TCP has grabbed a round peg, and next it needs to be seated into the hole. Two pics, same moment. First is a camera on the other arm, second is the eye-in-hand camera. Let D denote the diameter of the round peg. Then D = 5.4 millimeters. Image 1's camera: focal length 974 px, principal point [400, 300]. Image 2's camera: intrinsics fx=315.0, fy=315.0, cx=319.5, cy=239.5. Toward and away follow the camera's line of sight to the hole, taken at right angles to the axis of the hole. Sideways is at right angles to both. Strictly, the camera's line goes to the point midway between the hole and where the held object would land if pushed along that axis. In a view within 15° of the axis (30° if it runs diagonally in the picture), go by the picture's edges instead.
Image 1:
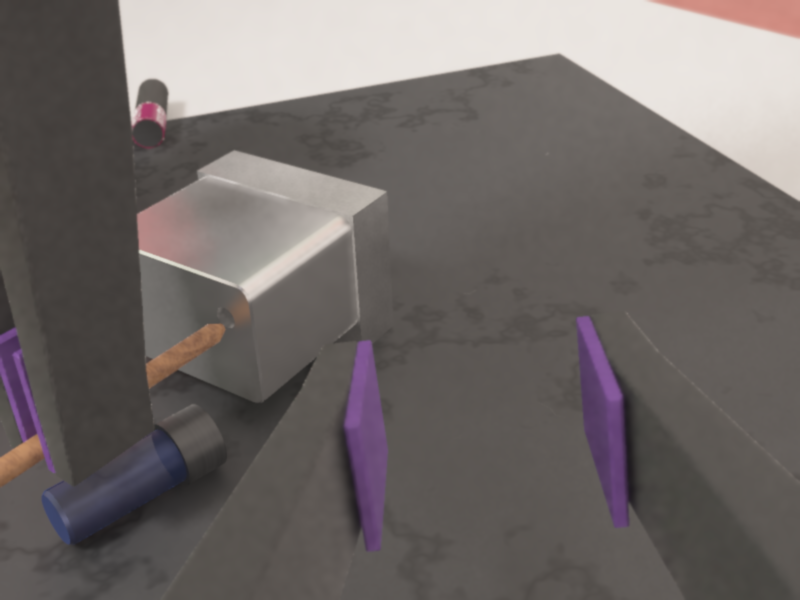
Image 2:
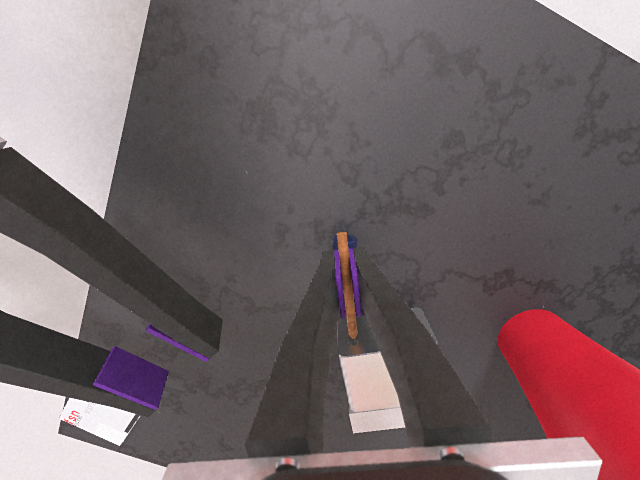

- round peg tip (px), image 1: [222, 327]
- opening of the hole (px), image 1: [225, 317]
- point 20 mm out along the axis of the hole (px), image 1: [170, 357]
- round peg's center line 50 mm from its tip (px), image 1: [61, 432]
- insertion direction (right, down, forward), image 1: [0.55, -0.47, 0.69]
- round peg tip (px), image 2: [353, 337]
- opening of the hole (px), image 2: [352, 342]
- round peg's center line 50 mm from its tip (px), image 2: [345, 263]
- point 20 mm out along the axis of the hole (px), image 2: [347, 314]
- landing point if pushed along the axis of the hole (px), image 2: [353, 339]
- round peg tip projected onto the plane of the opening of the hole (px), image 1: [225, 325]
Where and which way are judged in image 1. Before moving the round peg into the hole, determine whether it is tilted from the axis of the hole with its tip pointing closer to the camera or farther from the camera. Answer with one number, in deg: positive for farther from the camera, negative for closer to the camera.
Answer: -3
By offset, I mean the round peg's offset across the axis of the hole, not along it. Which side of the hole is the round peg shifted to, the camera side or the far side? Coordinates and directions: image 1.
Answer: The far side, 2.3 mm.
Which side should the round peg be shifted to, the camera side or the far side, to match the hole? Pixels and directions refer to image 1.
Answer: The camera side, 2.3 mm.
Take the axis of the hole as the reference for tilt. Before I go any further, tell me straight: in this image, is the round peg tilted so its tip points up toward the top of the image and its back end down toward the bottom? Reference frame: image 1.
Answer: No
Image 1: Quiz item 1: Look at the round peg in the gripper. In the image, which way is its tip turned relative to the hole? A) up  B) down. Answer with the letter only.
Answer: B
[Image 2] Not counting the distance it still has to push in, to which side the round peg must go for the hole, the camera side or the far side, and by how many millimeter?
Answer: To the camera side, 2.6 mm.
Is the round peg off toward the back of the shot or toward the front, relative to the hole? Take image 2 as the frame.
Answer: Toward the back
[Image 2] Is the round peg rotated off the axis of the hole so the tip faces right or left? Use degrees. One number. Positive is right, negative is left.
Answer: -4
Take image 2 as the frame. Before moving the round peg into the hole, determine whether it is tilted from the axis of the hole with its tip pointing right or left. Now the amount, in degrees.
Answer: left, 4 deg
